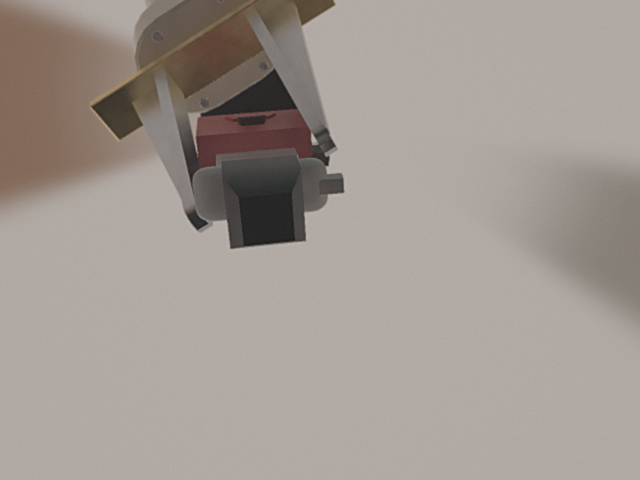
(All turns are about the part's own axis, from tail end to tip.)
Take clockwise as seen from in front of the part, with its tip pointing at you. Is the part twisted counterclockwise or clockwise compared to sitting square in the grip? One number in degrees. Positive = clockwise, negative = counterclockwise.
27
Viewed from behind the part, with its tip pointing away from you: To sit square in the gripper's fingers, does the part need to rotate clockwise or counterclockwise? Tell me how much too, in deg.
27 deg clockwise
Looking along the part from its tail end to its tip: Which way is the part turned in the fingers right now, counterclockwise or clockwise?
Counterclockwise
